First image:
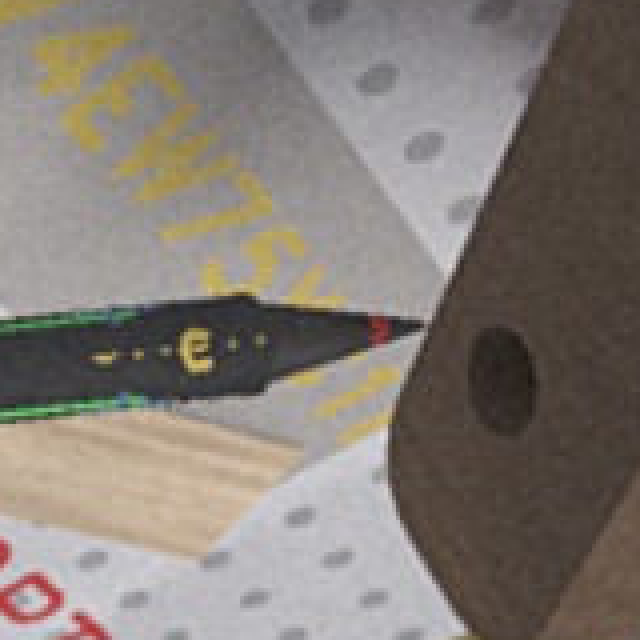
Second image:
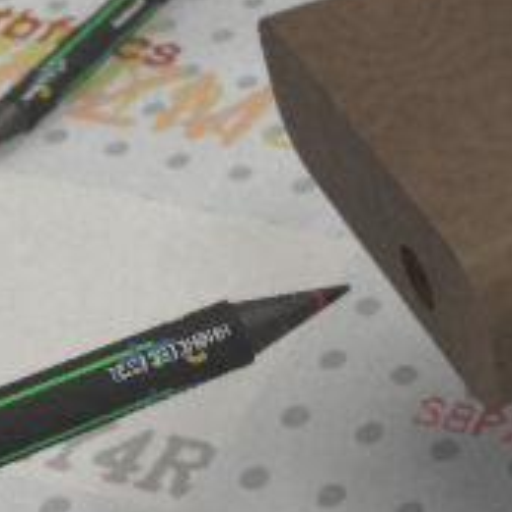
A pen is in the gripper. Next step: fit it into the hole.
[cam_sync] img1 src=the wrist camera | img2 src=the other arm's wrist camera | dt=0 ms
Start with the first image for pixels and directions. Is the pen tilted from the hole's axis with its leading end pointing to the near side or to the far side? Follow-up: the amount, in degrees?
0.9° to the far side
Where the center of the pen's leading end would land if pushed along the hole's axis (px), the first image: [511, 319]
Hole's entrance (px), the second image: [417, 277]
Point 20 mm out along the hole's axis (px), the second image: [254, 346]
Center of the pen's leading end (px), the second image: [349, 287]
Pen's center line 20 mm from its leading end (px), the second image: [184, 353]
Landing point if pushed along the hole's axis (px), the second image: [401, 265]
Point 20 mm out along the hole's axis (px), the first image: [244, 399]
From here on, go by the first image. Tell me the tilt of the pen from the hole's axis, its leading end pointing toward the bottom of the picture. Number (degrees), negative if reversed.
-2.3
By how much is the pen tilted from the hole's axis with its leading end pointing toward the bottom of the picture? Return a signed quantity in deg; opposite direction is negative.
-2.3
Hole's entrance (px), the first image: [501, 381]
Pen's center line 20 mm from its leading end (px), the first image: [166, 353]
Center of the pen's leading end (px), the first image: [423, 325]
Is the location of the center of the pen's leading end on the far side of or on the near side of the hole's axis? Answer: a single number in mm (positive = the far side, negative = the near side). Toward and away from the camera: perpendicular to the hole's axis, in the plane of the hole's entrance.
-2.1
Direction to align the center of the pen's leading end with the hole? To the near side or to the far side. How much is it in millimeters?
2.1 mm to the far side
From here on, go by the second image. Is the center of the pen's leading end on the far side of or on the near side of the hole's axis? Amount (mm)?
4.8 mm to the far side
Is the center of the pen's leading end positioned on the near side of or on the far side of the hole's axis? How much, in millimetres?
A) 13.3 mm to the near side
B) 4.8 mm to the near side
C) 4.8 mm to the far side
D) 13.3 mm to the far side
C
